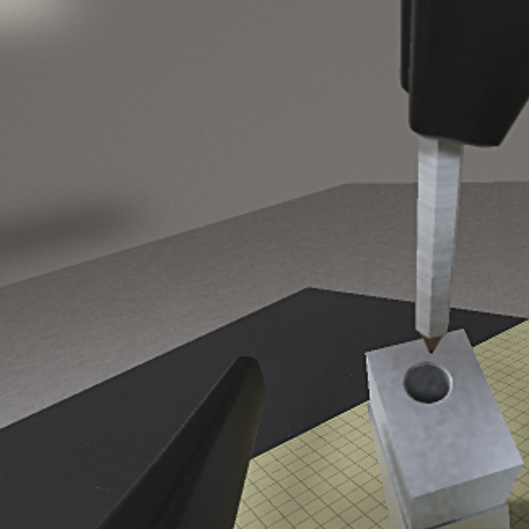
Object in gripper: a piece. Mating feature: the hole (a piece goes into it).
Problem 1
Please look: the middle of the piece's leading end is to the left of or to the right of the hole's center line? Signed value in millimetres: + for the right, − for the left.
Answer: 0.2
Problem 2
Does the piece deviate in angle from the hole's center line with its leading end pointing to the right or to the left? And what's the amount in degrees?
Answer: 1° right
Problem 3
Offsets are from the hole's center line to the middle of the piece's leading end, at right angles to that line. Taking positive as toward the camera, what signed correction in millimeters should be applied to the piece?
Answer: +5.6 mm
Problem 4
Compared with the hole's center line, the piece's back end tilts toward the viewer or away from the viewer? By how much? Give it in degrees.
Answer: 5° away
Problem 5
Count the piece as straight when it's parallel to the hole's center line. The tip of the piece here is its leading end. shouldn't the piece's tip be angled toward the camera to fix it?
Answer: no
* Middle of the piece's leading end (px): (431, 352)
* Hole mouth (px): (427, 382)
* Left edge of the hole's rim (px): (405, 380)
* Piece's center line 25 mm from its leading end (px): (434, 292)
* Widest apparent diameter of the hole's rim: 45 px
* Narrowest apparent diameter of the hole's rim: 38 px
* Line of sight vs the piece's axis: 39°
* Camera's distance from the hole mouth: 16.6 cm
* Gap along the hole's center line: 8.2 mm
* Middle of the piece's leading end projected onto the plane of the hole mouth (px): (429, 367)
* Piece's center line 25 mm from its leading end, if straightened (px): (435, 298)
